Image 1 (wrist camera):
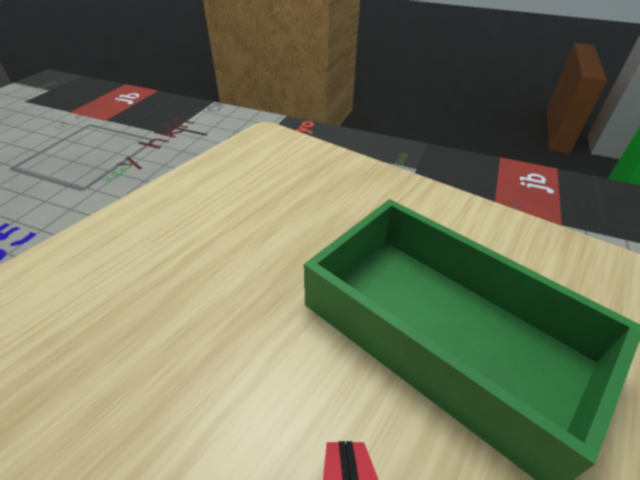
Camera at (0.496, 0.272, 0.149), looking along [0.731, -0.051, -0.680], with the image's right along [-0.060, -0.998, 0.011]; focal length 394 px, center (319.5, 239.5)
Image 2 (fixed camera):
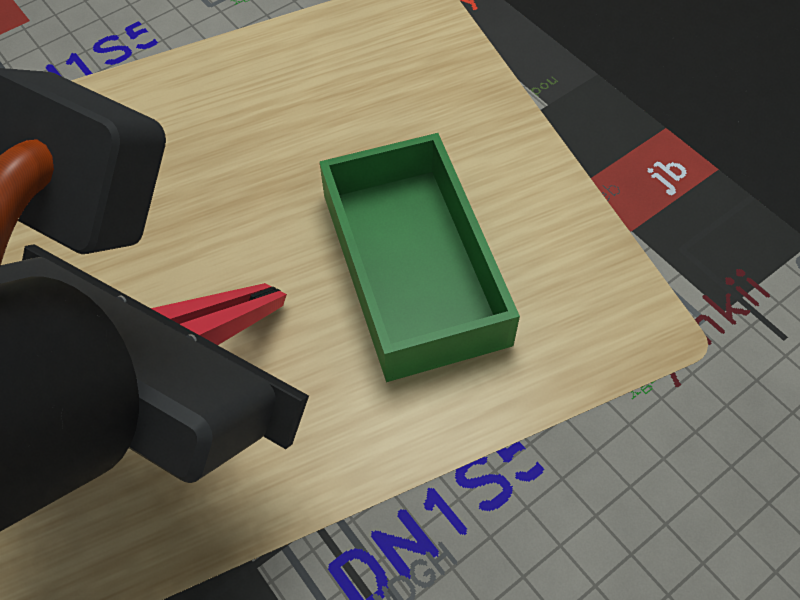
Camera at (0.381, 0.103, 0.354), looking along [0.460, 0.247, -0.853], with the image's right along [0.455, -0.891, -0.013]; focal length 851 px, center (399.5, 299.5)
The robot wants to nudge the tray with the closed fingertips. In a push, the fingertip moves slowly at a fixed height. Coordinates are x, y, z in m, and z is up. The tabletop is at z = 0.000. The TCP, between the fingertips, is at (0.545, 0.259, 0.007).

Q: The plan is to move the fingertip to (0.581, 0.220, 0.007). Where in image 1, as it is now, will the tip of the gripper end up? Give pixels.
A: (430, 348)

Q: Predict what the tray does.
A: It slides along with almost no turn.
